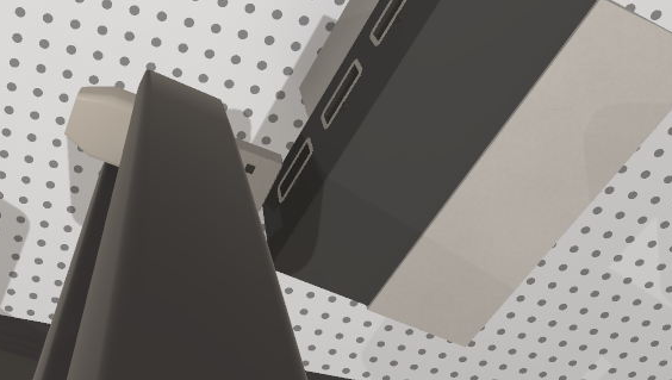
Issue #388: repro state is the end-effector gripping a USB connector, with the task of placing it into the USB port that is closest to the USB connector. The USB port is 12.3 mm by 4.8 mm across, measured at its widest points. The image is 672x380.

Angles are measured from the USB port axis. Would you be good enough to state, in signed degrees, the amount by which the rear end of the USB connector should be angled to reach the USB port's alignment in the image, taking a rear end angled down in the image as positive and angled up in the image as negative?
-2°

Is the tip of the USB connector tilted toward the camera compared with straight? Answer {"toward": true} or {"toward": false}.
{"toward": true}

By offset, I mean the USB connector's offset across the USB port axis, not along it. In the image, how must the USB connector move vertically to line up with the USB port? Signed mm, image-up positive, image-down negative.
+4 mm

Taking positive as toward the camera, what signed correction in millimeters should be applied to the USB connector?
-4 mm
